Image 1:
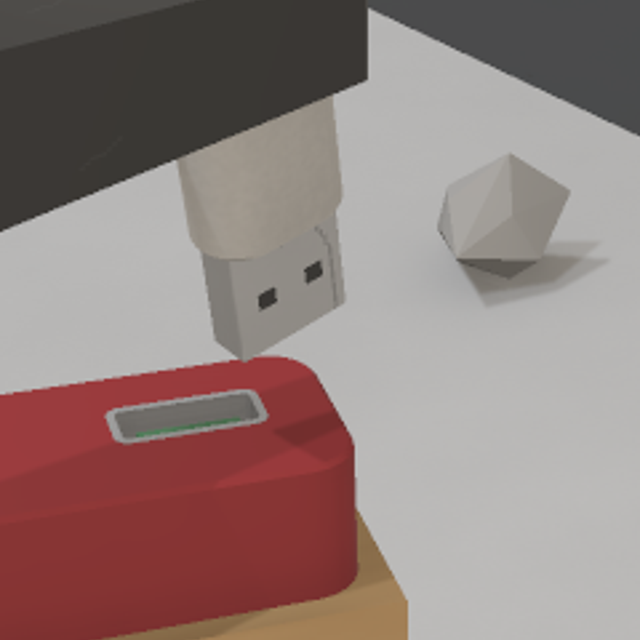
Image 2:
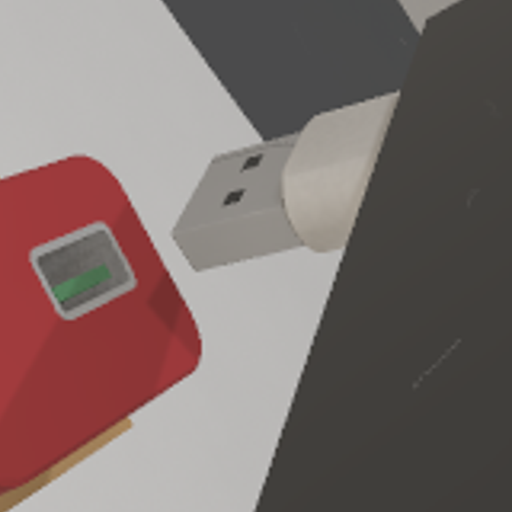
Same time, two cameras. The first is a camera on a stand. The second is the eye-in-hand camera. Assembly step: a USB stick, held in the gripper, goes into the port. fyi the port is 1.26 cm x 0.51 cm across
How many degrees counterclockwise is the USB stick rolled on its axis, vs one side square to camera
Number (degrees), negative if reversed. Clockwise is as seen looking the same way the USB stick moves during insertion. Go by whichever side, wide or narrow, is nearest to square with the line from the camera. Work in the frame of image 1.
+34.3
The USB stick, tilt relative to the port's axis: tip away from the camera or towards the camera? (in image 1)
away
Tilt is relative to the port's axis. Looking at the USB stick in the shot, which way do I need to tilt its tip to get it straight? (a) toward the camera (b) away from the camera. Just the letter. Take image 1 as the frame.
a
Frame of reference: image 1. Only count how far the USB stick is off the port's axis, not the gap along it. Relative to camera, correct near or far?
Near
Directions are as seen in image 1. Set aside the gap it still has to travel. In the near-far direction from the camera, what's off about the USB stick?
It's too far from the camera.
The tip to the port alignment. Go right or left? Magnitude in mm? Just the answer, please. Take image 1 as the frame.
9.0 mm left
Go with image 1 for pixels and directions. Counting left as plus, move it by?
9.0 mm
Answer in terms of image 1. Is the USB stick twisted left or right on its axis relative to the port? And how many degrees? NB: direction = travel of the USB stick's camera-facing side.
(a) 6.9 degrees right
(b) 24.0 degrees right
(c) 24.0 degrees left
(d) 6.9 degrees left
b
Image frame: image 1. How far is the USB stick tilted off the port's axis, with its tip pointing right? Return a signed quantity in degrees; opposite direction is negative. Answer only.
+4.0
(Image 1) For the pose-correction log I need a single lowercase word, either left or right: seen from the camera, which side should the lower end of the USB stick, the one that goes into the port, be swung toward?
left
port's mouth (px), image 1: (186, 416)
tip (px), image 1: (281, 322)
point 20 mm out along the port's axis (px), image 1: (172, 217)
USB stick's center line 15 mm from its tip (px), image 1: (263, 190)
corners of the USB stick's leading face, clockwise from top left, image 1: (213, 341), (316, 281), (347, 303), (244, 365)
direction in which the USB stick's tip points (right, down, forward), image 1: [0.01, 0.72, 0.69]
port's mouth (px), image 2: (84, 269)
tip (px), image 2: (203, 213)
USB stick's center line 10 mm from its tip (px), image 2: (296, 189)
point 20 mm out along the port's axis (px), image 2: (265, 172)
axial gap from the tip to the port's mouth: 8.4 mm
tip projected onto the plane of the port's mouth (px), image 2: (133, 250)
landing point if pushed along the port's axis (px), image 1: (285, 402)
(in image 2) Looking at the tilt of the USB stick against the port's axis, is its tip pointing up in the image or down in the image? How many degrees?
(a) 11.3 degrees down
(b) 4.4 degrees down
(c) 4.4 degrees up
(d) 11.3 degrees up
d
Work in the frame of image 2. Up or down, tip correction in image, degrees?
Down 11.3°
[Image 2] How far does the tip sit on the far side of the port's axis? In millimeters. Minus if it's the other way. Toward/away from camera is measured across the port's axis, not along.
+9.1
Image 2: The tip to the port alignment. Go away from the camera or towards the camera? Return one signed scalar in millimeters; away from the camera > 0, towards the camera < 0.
-9.1
